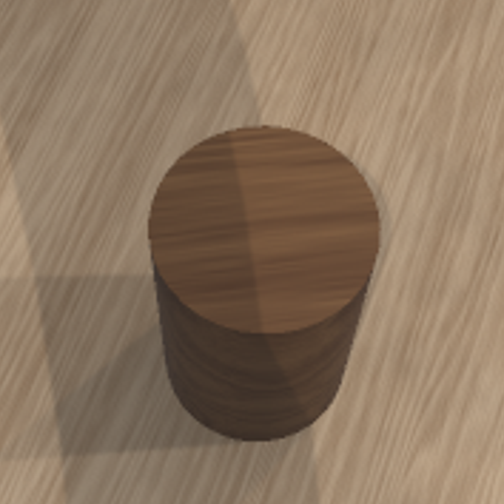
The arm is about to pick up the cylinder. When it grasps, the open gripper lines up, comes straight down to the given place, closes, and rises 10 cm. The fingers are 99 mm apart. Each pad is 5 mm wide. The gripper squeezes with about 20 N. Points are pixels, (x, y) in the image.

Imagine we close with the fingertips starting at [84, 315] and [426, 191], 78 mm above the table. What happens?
It's held firmly, and lifts cleanly.
